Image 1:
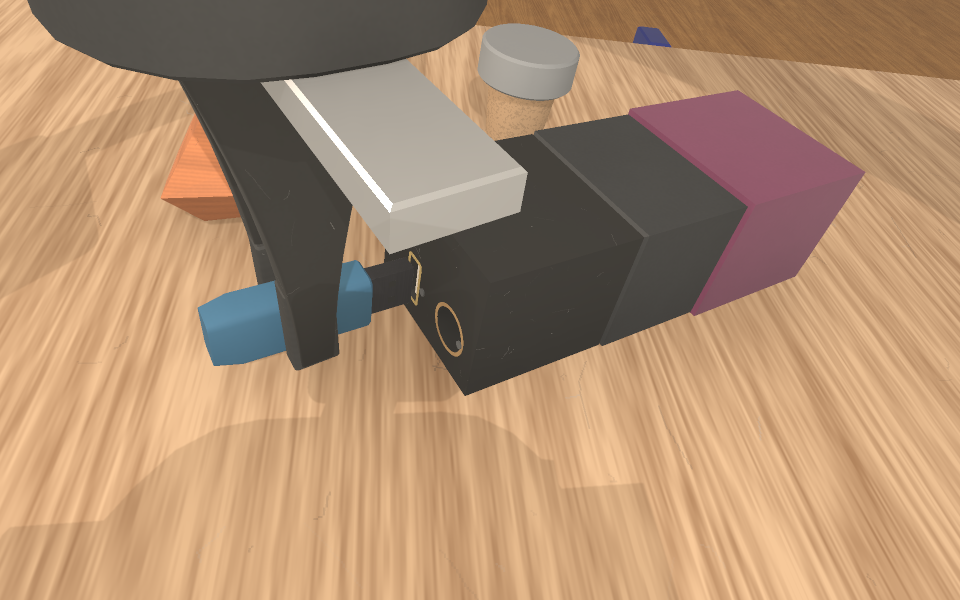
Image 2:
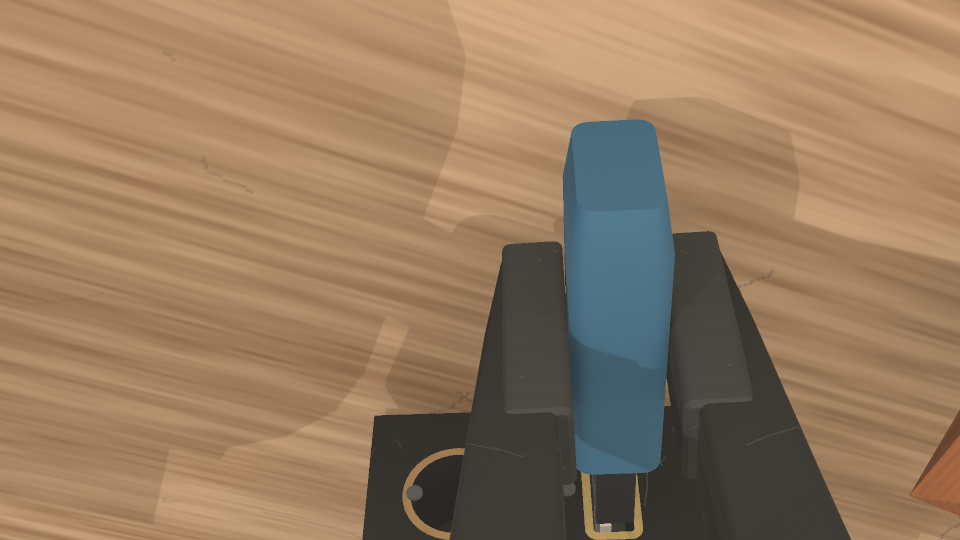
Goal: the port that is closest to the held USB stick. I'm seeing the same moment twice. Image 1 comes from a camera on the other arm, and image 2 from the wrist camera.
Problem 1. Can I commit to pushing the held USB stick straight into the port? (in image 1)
Yes. It's lined up and straight, so slide it straight in.

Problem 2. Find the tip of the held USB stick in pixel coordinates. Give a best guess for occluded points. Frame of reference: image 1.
(408, 279)

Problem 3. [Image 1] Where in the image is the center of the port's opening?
(413, 278)

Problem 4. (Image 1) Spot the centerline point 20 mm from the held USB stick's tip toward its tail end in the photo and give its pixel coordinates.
(332, 301)

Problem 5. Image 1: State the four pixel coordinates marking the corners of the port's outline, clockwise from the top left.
(411, 254), (419, 266), (415, 302), (407, 290)

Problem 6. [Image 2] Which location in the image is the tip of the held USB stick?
(611, 481)

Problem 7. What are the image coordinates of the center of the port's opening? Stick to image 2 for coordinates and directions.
(610, 488)

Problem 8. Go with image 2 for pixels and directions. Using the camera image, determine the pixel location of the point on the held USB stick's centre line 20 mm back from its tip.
(613, 372)

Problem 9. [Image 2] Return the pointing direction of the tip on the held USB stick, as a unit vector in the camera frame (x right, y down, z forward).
[0.07, 0.72, 0.69]

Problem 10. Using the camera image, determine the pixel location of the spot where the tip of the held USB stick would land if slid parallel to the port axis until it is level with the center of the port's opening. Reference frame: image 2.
(610, 488)

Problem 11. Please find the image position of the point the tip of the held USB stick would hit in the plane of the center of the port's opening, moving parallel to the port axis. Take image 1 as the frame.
(413, 278)
